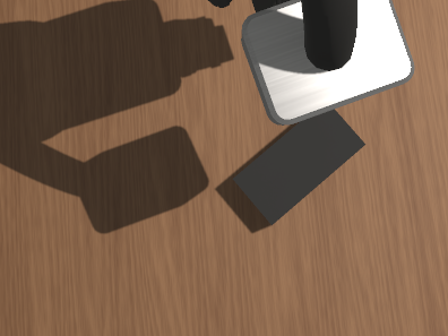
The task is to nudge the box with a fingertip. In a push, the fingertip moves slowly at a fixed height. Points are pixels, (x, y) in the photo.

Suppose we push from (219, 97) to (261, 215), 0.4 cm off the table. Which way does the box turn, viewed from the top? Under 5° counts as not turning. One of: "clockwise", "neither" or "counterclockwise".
counterclockwise
